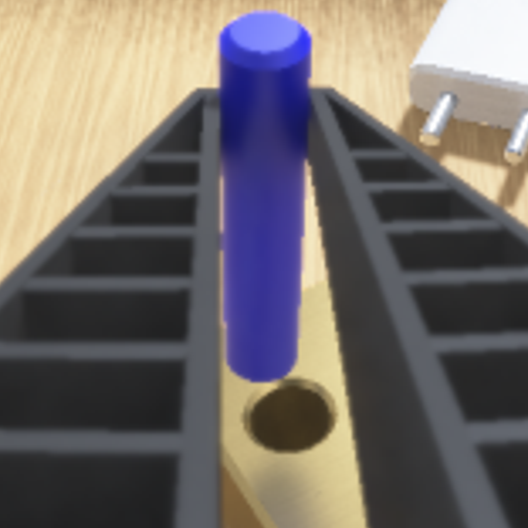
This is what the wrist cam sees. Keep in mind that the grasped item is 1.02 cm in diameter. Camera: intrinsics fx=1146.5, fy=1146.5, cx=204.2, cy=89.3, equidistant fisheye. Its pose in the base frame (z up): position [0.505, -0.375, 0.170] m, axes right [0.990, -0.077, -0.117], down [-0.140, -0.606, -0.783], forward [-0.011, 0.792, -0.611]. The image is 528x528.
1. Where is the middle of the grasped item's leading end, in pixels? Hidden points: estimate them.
[261, 359]
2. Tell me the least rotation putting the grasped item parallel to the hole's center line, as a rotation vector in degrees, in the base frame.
[-1, -5, 0]
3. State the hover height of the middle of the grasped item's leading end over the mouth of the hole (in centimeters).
1.63 cm
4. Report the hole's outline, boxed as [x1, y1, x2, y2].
[249, 382, 330, 448]
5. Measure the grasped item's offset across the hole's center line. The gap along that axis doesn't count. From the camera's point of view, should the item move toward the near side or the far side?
Toward the far side.
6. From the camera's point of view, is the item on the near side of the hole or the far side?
The near side.
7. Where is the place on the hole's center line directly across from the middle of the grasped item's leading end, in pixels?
[282, 348]
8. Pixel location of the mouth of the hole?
[289, 414]
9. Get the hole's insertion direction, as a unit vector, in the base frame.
[0.00, 0.00, -1.00]
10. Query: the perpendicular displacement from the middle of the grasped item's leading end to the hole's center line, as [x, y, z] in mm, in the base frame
[3.2, 1.5, 0.0]
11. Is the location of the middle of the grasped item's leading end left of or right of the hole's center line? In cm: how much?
Left, 0.32 cm
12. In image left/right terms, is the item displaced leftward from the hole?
Yes
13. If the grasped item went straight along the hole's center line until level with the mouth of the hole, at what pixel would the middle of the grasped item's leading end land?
[270, 425]
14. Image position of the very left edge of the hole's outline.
[249, 419]
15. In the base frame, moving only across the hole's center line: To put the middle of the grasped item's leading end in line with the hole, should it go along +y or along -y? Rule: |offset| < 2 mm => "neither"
neither
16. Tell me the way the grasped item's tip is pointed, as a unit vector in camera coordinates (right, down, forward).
[0.03, 0.78, 0.62]
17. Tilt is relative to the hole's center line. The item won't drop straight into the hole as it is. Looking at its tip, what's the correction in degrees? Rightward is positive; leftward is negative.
+5°
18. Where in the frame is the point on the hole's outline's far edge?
[285, 382]
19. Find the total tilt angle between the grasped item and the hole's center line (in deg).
5°
